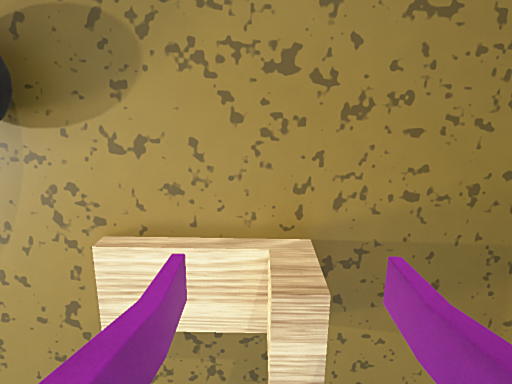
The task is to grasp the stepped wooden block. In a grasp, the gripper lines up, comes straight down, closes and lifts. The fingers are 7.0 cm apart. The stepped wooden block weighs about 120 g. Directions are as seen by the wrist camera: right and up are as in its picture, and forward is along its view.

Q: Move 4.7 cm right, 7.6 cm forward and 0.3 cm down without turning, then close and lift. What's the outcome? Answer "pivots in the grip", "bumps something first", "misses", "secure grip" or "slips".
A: bumps something first

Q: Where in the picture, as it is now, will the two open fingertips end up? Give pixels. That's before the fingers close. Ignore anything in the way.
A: (296, 250) and (420, 252)

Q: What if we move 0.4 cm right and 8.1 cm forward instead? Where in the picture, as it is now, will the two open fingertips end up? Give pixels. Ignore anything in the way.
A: (220, 243) and (340, 245)

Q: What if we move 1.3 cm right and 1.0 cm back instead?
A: (219, 285) and (436, 288)

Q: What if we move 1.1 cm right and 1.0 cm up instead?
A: (217, 248) and (417, 251)

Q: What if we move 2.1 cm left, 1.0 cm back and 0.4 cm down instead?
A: (114, 298) and (330, 301)

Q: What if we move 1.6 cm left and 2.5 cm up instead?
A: (141, 208) and (340, 210)
